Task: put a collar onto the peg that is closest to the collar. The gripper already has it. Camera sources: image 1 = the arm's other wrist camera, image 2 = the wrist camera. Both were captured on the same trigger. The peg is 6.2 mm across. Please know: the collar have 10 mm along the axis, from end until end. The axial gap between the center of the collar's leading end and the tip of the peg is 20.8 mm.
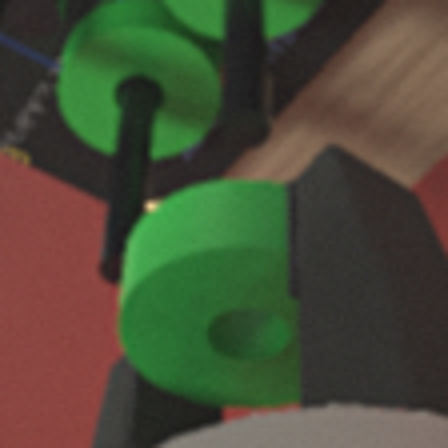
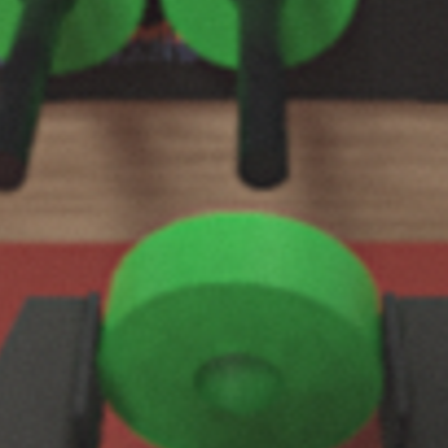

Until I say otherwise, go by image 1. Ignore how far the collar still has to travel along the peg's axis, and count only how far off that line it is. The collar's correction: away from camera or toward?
Toward the camera.

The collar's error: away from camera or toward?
Away from the camera.

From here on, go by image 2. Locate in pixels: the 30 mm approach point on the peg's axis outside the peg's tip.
(267, 369)

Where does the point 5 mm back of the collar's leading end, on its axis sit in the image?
(241, 348)

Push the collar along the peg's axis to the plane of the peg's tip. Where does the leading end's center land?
(244, 182)

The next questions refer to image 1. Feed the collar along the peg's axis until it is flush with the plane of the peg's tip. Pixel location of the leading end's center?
(247, 148)

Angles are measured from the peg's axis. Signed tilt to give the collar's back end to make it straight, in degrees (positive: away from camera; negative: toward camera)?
-2.8°

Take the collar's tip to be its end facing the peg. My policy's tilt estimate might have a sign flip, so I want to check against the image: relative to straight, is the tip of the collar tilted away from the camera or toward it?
The tip is tilted toward the camera.

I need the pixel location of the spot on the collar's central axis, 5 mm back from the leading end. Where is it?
(248, 302)

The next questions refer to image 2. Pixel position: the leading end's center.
(244, 312)

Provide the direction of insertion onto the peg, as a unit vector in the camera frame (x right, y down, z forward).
[0.00, -0.73, 0.69]

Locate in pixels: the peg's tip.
(263, 170)

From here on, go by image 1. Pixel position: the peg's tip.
(246, 131)

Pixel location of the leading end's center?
(249, 267)

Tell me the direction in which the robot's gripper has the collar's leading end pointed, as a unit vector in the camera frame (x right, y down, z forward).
[0.02, -0.75, 0.66]

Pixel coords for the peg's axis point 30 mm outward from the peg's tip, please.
(249, 312)
